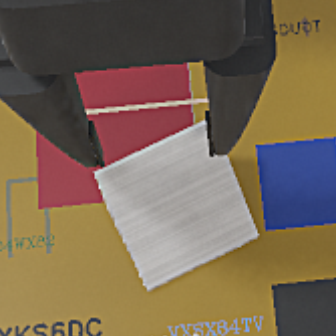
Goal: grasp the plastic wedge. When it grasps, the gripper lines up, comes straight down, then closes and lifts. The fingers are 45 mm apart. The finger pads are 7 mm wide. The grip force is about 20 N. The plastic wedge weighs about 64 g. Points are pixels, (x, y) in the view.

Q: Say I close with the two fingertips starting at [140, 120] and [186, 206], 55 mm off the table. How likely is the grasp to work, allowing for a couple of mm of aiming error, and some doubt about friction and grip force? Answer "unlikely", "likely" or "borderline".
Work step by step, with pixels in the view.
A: Way in: clear.
Between the pads: nothing. They close 5 mm short of it.
Answer: unlikely
